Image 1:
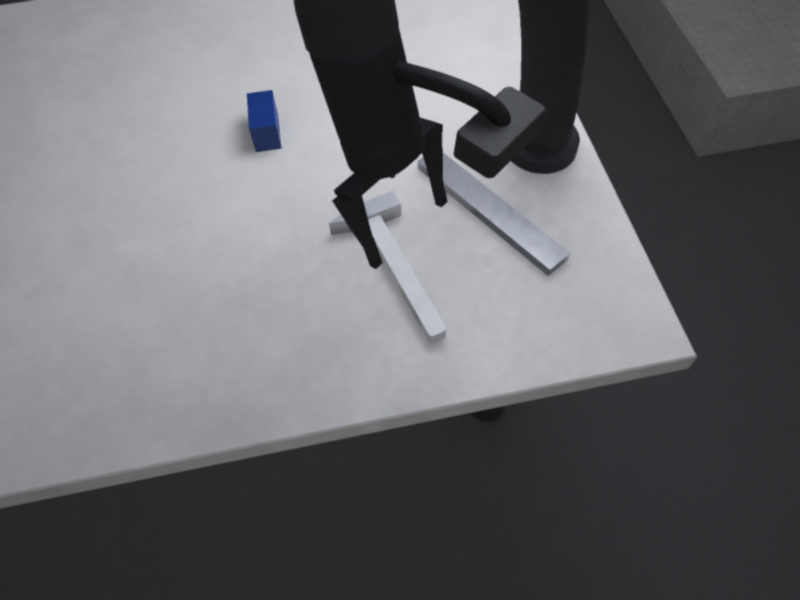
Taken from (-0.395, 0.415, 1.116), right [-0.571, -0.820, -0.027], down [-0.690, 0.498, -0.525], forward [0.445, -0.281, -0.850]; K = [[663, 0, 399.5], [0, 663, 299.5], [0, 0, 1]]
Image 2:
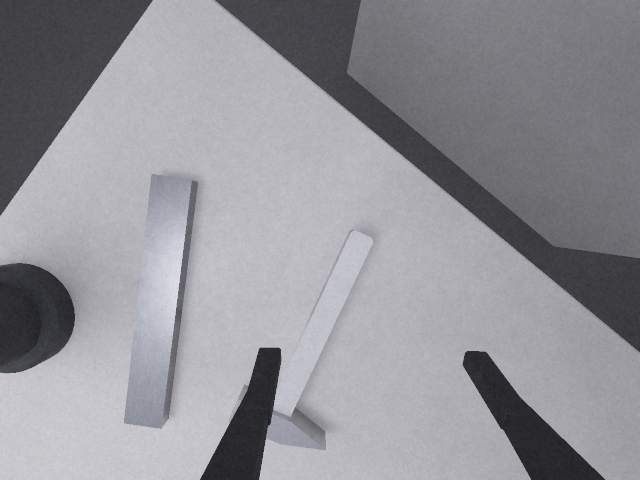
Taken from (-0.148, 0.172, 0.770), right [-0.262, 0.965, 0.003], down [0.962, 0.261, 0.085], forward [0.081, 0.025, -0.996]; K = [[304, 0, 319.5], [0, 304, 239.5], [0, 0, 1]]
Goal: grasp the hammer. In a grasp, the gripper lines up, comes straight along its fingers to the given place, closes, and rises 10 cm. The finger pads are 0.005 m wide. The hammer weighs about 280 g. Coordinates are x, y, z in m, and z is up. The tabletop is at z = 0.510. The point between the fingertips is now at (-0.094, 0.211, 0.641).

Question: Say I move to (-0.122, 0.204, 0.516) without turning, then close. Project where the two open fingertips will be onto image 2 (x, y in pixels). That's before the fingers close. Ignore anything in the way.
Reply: (299, 253) and (394, 255)

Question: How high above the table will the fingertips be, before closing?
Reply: 0.006 m

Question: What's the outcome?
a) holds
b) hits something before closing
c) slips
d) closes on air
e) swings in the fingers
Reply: e

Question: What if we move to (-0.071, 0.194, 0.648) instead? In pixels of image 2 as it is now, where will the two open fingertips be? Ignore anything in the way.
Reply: (226, 402) and (414, 405)

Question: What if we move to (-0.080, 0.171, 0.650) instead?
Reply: (175, 372) and (369, 376)

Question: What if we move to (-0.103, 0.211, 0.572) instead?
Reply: (297, 294) and (417, 296)

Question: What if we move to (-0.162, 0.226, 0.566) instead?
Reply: (342, 213) and (461, 216)
